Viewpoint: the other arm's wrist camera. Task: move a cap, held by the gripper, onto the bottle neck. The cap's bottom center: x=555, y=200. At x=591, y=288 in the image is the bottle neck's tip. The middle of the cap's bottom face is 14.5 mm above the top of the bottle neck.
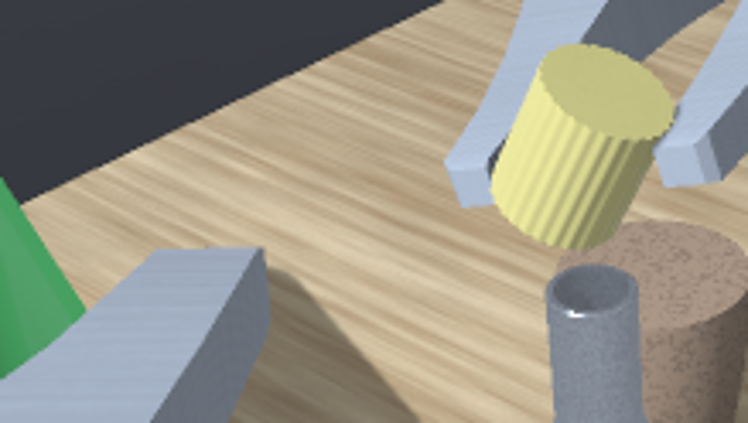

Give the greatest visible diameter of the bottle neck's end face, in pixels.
93
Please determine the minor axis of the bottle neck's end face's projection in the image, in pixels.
52
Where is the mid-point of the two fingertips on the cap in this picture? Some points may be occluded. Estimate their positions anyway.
x=573, y=177
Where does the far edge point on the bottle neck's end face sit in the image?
x=589, y=263
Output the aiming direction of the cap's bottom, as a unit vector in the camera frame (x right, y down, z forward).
[-0.38, 0.70, 0.60]
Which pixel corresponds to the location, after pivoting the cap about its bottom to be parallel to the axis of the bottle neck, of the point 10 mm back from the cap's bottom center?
x=550, y=124
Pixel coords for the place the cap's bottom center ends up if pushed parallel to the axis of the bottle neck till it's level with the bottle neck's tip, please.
x=562, y=302
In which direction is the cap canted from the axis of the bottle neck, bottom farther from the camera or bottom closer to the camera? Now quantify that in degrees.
11.2° farther
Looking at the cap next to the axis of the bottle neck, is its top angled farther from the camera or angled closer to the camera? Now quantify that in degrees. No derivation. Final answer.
11.2° closer
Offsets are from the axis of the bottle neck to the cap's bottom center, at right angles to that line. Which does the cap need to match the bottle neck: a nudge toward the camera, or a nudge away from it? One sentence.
It needs a nudge away from the camera.
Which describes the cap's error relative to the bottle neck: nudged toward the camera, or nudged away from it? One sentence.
It's nudged toward the camera.
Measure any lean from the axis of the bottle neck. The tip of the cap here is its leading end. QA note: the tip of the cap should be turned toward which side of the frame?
Right
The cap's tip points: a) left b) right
a
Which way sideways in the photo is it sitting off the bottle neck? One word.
left
